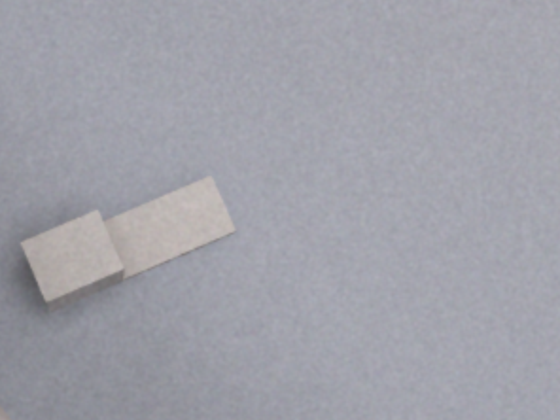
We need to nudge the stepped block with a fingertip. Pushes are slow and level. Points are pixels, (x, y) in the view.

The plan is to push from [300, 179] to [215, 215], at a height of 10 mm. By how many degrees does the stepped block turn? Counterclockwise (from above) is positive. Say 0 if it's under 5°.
0
